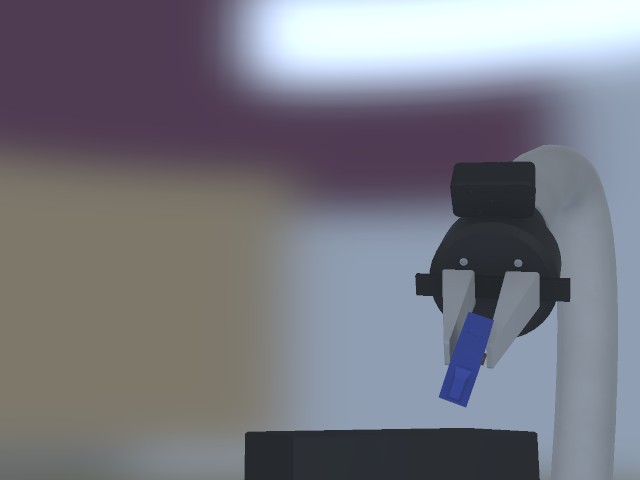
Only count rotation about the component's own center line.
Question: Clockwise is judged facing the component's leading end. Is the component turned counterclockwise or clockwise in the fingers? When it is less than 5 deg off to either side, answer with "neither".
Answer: clockwise
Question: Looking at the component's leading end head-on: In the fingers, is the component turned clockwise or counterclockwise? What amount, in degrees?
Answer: 18 deg clockwise
